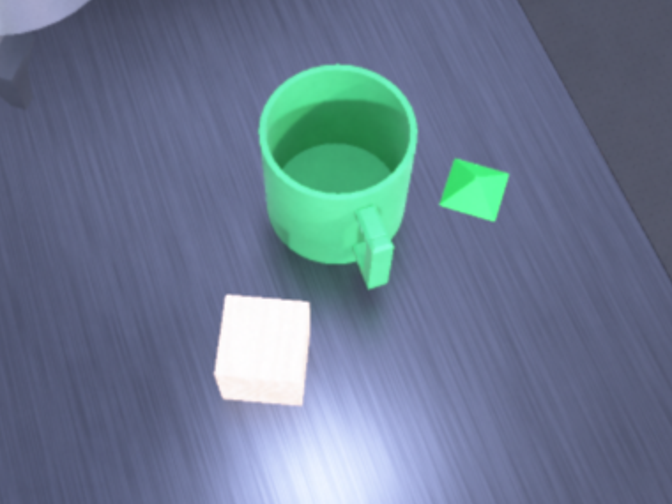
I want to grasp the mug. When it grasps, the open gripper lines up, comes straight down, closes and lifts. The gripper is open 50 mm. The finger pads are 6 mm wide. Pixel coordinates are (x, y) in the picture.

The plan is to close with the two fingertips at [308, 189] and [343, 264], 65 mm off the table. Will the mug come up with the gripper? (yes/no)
yes
